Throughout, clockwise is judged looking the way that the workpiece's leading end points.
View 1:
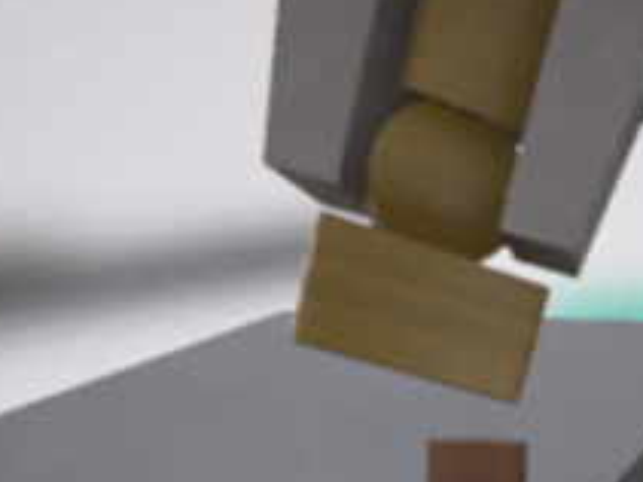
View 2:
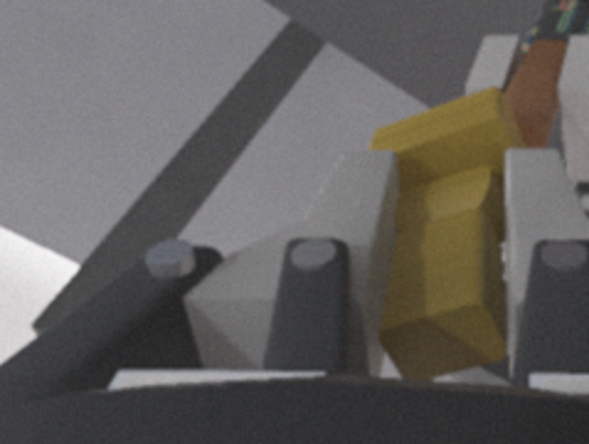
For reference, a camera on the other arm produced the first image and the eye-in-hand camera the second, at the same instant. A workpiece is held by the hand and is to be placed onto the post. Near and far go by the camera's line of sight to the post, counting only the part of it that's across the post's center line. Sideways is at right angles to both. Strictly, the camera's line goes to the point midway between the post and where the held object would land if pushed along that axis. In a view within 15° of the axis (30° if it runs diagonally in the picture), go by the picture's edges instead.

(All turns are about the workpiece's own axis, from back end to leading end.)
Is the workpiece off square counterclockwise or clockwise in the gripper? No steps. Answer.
Counterclockwise
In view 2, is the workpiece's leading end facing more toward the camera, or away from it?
Away
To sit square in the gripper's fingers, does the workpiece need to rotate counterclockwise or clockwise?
Clockwise
